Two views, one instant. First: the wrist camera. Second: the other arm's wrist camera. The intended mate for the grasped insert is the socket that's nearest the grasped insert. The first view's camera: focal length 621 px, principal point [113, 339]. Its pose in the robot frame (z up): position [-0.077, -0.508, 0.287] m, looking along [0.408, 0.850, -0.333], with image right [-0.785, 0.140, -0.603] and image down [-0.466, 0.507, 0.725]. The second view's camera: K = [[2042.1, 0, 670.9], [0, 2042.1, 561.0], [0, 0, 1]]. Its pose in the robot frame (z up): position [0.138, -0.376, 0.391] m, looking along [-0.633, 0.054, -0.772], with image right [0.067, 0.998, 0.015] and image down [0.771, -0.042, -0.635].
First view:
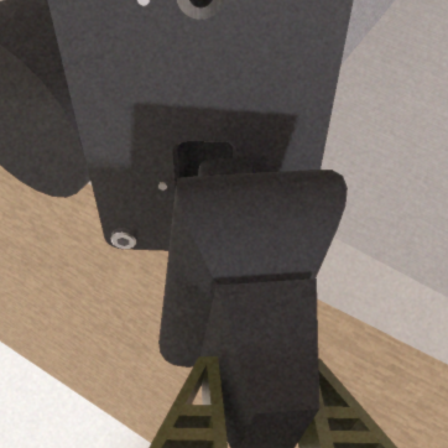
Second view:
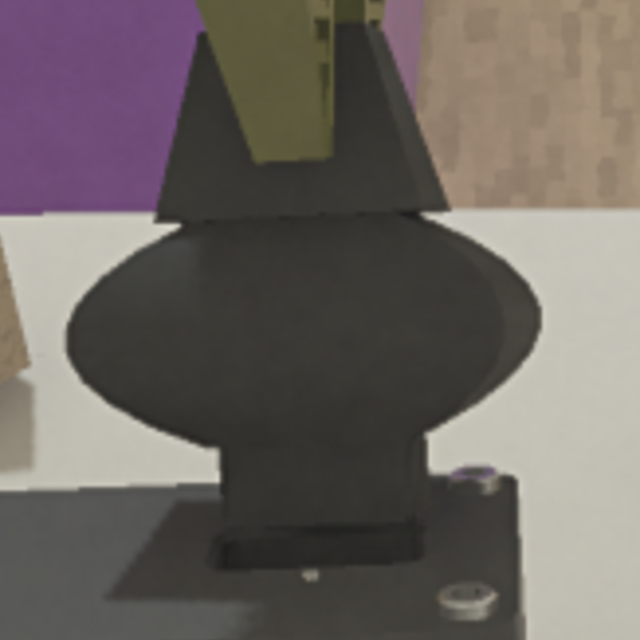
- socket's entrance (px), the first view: [205, 186]
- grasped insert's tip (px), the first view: [217, 197]
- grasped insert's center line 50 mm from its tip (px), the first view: [265, 398]
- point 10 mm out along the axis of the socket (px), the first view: [201, 220]
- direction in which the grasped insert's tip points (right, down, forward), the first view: [-0.08, -0.84, 0.53]
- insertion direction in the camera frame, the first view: [0.16, -0.86, 0.49]
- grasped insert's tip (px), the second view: [329, 519]
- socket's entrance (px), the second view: [318, 546]
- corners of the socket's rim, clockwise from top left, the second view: [223, 532], [422, 524], [417, 560], [209, 569]
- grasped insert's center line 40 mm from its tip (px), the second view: [304, 181]
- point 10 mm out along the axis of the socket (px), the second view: [311, 467]
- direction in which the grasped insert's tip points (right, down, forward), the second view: [0.05, 0.99, 0.14]
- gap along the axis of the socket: 2.2 mm
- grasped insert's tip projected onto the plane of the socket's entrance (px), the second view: [330, 536]
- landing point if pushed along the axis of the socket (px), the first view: [218, 190]
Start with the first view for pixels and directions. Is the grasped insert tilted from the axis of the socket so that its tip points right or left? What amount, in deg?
left, 14°
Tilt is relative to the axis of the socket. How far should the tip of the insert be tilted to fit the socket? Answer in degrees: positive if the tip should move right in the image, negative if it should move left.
+14°
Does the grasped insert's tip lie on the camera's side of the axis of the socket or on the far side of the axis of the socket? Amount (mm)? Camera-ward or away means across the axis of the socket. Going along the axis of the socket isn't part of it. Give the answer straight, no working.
far side, 0.9 mm
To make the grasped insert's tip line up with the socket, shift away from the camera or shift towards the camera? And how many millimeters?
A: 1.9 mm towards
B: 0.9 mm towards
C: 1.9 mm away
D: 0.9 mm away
B
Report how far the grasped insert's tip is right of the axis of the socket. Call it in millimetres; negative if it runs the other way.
3.1
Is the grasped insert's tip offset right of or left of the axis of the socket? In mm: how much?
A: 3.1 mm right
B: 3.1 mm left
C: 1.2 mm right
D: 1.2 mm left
A
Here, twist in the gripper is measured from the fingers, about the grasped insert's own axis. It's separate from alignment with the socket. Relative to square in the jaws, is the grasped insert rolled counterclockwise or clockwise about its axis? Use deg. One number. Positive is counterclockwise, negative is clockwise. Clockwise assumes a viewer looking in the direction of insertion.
0
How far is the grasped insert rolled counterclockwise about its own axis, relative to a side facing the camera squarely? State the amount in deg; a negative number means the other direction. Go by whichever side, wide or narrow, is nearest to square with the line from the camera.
-17
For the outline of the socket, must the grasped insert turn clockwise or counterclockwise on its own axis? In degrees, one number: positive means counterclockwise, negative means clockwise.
8
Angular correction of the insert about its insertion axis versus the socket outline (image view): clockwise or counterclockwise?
counterclockwise
